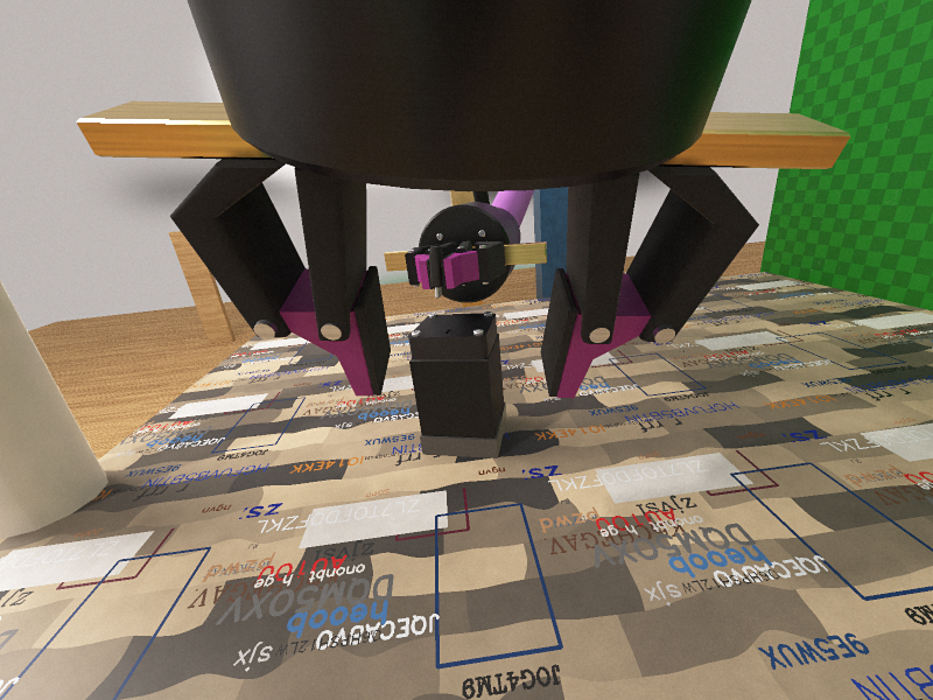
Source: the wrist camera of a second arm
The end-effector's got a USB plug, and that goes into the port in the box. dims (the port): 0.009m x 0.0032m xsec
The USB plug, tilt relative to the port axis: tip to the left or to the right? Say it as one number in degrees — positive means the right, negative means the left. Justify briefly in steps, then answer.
Tip at [438, 296]
30 mm back along its center line: [435, 249]
If it were straight, that would be at [432, 250]
The difference has a component of 3.2 px to the right
At about 1.59 px/mm, that's 3.2 / 1.59 = 2.0 mm
Its tail end leans asin(2.0 / 30) = 4° that way, so its tip points to the left
So: -4
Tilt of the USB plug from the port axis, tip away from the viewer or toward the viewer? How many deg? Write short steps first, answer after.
If it were straight, the USB plug would be seen about 76° from end-on
It's seen about 80° from end-on
Its tail end leans 80 - 76 = 4° away from the viewer, so its tip points toward the viewer
So: toward, 4°
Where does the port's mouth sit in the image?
[448, 331]
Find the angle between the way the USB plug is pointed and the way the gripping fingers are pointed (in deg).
86°
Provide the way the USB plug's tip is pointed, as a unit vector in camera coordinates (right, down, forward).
[0.03, 0.95, 0.32]
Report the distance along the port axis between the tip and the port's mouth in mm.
24.4 mm
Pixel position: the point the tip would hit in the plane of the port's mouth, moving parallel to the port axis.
[443, 331]
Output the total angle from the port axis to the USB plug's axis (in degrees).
5°
